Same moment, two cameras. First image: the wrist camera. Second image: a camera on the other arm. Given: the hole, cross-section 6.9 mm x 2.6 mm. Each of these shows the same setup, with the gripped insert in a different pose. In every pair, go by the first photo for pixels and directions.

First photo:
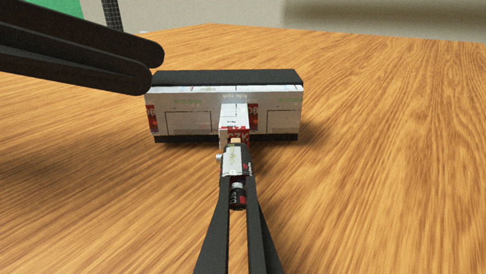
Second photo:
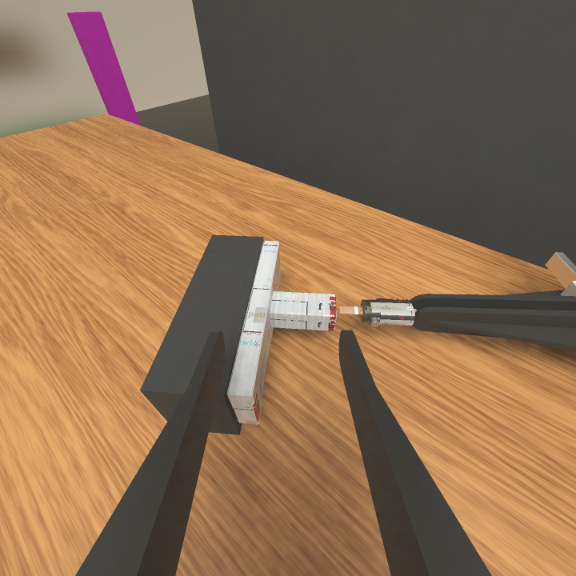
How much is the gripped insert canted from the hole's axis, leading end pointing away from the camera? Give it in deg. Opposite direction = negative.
1

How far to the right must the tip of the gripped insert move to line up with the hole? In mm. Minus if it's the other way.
-1.1

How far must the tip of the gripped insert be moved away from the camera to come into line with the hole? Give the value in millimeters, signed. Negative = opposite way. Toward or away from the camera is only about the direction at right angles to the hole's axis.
1.7

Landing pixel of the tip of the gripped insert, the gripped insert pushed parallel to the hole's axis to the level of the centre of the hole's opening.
(235, 137)

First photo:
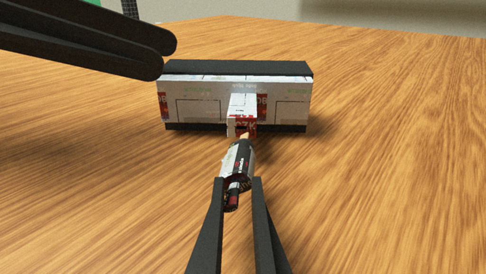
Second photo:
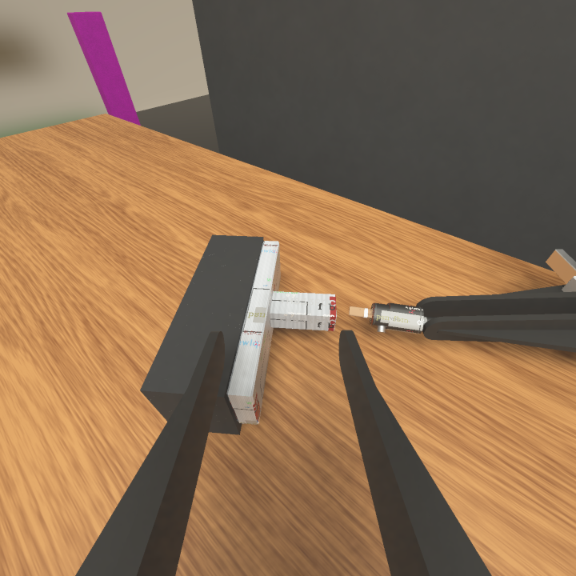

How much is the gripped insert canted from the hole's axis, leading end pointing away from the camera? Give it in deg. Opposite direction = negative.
-2

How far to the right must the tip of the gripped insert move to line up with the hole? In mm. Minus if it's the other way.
-2.4

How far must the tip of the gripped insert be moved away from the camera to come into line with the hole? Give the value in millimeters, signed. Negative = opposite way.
0.2

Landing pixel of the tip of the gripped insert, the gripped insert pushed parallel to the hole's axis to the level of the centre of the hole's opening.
(245, 127)

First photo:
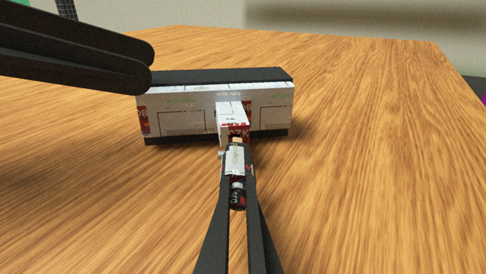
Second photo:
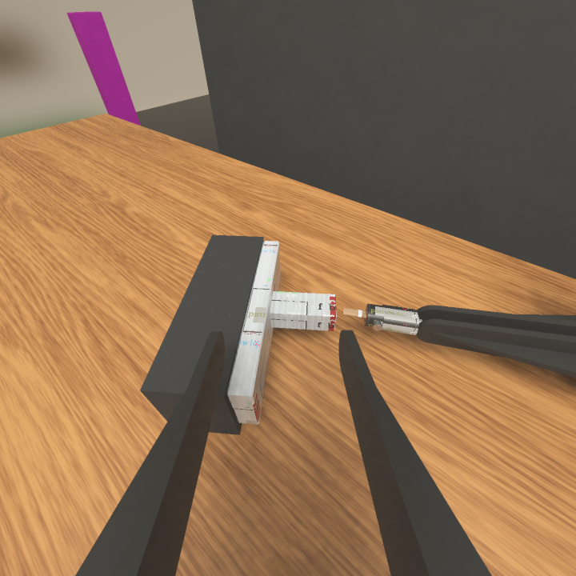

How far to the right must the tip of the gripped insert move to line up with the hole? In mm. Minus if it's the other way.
-1.2

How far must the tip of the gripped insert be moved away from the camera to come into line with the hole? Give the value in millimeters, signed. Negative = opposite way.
0.6

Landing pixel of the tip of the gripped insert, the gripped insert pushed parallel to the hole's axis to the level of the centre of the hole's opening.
(236, 134)

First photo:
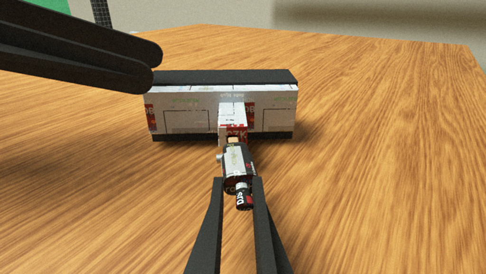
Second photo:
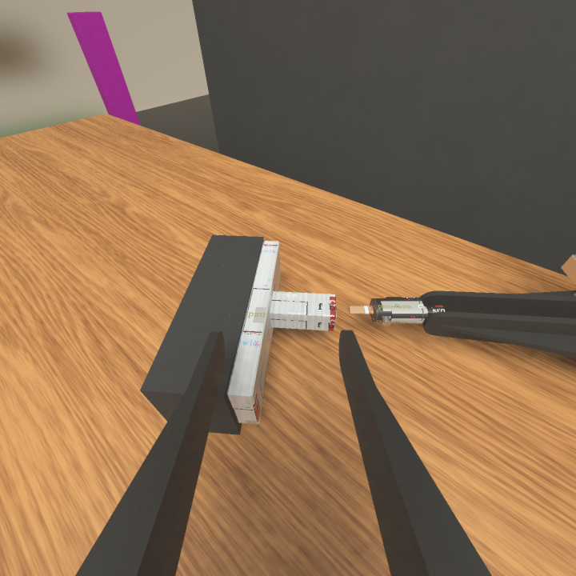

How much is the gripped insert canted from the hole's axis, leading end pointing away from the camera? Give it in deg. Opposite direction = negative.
0

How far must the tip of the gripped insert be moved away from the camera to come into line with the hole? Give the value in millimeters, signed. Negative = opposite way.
3.7

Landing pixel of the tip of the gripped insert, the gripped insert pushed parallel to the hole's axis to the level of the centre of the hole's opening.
(232, 131)
